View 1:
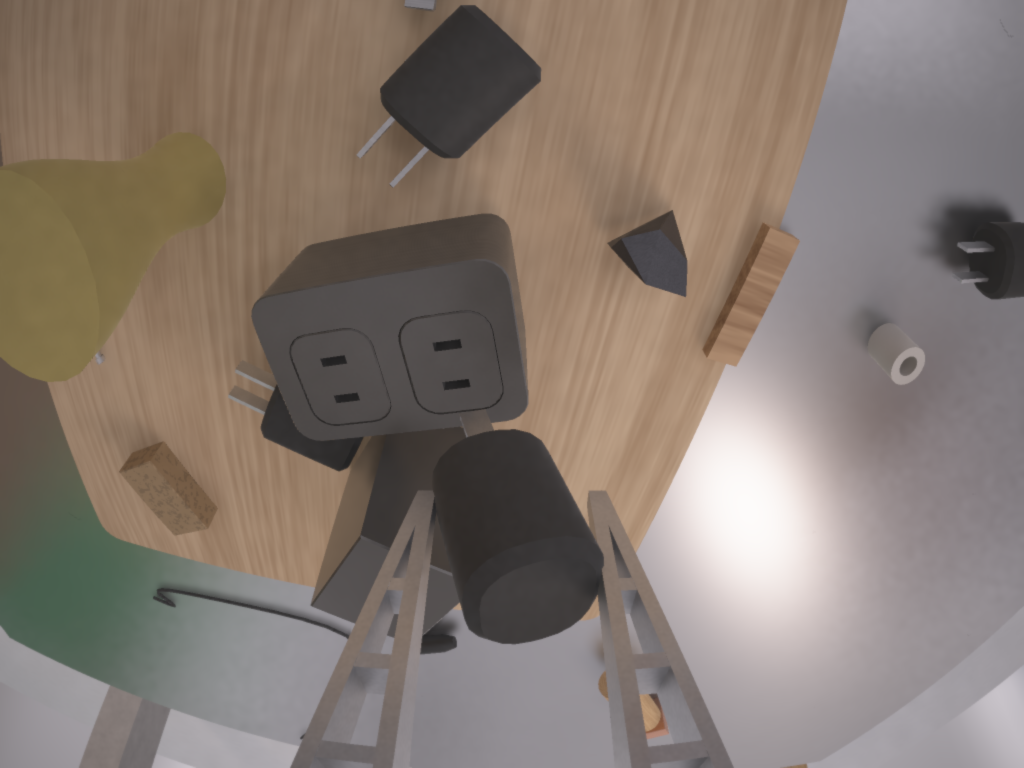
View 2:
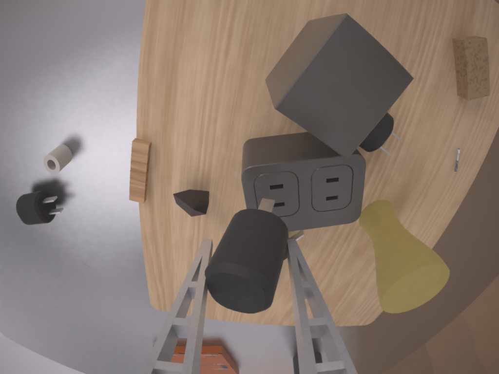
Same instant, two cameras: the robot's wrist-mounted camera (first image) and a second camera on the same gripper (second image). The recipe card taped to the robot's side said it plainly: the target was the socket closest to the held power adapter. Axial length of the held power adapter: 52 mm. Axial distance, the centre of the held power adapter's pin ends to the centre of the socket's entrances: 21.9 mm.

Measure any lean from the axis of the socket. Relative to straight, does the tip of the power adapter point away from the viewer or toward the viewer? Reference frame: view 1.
away
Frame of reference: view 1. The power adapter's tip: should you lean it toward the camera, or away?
toward
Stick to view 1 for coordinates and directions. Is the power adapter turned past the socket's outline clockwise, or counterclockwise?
clockwise
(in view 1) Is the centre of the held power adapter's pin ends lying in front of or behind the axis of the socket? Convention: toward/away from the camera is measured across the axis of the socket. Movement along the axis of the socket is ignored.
Behind
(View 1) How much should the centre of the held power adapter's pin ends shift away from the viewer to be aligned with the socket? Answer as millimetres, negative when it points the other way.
-5.1
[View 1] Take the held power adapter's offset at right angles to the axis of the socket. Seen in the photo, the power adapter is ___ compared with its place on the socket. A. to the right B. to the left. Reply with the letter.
A
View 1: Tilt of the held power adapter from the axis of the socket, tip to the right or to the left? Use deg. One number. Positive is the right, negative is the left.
-15
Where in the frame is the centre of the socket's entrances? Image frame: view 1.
(451, 365)
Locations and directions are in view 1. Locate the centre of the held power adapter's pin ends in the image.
(473, 433)
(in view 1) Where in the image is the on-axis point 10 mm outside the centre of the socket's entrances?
(448, 385)
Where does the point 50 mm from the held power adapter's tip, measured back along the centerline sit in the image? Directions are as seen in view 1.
(534, 594)
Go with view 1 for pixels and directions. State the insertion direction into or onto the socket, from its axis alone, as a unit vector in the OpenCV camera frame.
[0.00, -0.56, 0.83]
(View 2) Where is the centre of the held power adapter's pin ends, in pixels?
(268, 210)
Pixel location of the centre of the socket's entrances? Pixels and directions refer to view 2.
(277, 196)
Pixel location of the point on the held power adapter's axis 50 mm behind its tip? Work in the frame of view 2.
(238, 289)
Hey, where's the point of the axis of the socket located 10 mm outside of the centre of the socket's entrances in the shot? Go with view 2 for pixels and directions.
(279, 206)
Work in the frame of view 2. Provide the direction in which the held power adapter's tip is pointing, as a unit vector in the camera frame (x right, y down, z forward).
[0.27, -0.53, 0.80]
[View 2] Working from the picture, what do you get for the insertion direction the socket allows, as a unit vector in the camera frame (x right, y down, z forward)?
[0.00, -0.53, 0.85]
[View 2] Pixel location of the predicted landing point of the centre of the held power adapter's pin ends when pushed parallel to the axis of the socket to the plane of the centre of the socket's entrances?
(266, 187)
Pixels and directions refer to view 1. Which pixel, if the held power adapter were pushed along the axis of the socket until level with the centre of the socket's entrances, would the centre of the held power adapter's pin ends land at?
(477, 384)
